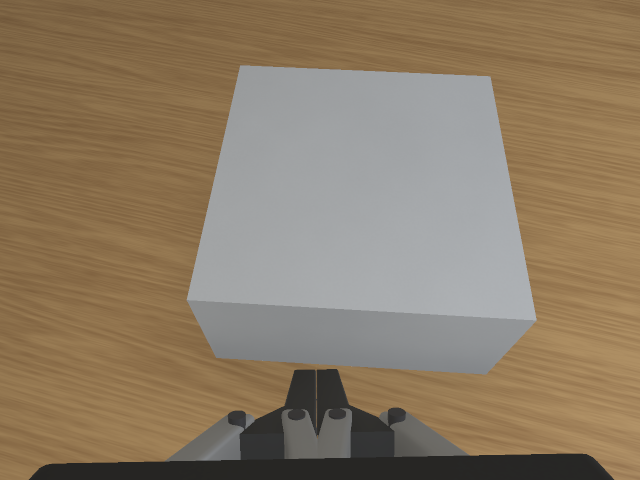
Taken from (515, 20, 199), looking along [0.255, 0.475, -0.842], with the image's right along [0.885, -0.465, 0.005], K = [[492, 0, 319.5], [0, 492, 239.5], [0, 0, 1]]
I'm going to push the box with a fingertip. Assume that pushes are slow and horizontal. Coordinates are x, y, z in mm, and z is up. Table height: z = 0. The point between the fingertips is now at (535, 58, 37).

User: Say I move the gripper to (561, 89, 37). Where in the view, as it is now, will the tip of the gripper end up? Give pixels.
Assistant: (341, 287)

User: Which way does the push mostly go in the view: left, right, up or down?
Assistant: up

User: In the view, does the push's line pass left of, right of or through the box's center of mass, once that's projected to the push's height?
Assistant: Through it

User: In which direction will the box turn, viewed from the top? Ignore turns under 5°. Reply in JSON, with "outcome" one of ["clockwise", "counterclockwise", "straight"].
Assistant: {"outcome": "straight"}

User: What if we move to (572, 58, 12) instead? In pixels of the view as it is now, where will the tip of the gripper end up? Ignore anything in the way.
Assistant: (401, 369)

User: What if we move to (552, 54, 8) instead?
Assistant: (362, 405)
